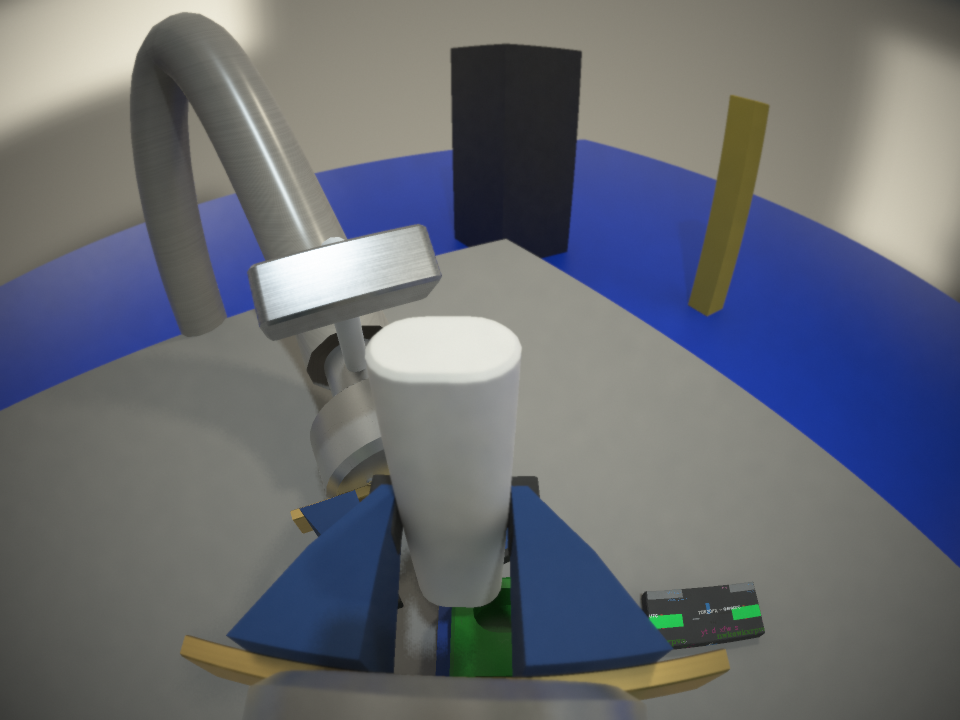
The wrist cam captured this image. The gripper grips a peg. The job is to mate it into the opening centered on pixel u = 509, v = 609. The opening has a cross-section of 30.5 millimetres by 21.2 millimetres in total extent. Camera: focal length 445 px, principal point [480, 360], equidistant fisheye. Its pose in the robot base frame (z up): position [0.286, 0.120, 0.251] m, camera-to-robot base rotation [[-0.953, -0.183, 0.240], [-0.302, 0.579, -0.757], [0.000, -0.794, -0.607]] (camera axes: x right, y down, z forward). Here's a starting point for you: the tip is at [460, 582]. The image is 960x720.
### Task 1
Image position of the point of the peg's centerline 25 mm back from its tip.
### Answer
[457, 552]
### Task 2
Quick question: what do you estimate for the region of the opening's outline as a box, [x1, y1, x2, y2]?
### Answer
[473, 587, 544, 632]
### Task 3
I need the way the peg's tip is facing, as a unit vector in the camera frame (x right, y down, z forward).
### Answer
[0.00, 0.79, 0.61]
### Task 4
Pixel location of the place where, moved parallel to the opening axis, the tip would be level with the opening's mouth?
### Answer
[463, 610]
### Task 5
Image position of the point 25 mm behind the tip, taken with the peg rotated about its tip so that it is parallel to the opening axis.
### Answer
[457, 552]
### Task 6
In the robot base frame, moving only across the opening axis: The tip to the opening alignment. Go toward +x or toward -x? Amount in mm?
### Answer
18.5 mm -x
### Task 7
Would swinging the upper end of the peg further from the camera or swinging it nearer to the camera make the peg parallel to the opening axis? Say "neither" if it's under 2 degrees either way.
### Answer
neither
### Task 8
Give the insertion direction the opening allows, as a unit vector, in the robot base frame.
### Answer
[0.00, 0.00, -1.00]
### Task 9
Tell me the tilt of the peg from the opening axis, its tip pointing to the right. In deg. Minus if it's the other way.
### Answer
0
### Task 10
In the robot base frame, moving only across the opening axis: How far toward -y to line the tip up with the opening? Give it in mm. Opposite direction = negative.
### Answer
6.1
